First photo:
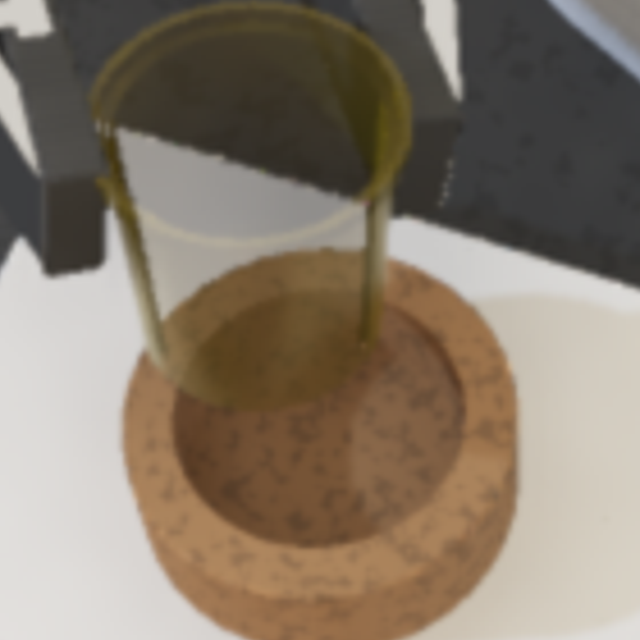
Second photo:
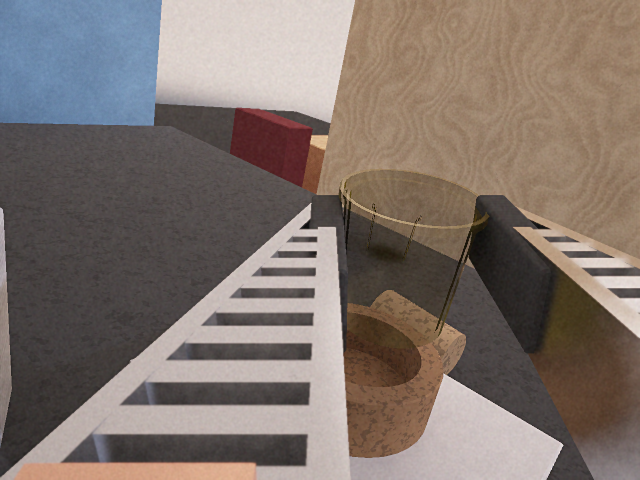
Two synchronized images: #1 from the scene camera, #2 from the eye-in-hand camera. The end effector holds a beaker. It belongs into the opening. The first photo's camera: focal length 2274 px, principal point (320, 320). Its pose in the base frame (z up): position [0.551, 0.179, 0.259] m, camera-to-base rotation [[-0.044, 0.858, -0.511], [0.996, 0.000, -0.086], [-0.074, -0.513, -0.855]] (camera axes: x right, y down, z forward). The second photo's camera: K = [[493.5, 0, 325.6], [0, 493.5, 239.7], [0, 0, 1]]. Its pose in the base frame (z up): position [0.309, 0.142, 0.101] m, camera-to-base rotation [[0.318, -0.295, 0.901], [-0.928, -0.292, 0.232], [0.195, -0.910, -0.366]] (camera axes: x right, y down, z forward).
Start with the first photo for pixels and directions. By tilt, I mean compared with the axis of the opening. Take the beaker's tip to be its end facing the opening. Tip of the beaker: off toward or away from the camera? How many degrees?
Toward, 6°
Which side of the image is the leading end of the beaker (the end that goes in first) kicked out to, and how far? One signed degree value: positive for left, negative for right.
4°
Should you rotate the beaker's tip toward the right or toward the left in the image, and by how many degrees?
Toward the right, 4°
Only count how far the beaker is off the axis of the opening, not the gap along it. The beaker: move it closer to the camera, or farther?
Closer
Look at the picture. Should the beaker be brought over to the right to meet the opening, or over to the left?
right
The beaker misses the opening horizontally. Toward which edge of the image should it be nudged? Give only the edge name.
right
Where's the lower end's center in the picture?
(261, 311)
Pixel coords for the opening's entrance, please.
(318, 414)
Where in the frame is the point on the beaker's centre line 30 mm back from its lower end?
(247, 131)
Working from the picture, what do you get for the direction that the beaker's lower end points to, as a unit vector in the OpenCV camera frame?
[0.03, 0.60, 0.80]
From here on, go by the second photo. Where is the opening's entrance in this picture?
(360, 345)
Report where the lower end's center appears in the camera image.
(388, 312)
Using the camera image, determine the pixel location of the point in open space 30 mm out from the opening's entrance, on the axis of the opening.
(386, 245)
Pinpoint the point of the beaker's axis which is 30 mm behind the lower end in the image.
(412, 202)
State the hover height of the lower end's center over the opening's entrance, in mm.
15 mm
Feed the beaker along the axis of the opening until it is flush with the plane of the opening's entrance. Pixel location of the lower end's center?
(374, 361)
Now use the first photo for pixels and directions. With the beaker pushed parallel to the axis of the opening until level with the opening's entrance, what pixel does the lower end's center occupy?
(273, 377)
